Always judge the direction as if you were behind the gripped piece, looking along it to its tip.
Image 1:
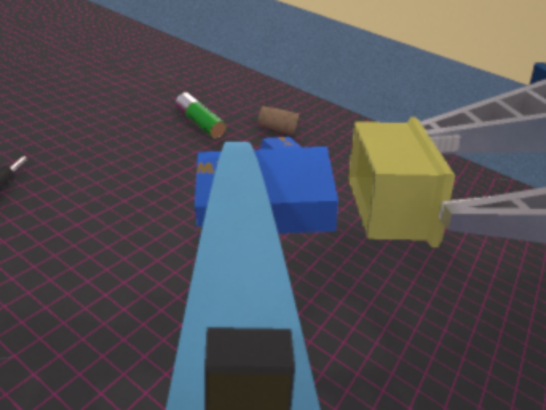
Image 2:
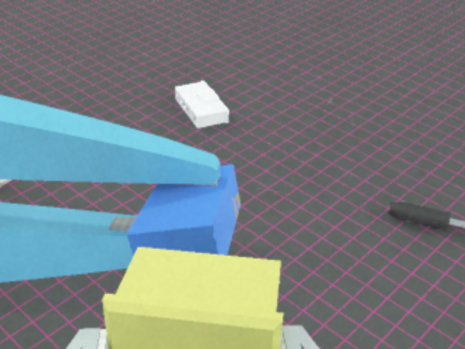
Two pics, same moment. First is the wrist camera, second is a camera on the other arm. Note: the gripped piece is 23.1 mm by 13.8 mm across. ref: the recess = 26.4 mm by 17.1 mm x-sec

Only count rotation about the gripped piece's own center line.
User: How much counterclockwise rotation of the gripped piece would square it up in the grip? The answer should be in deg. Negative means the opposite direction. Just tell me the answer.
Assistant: 11
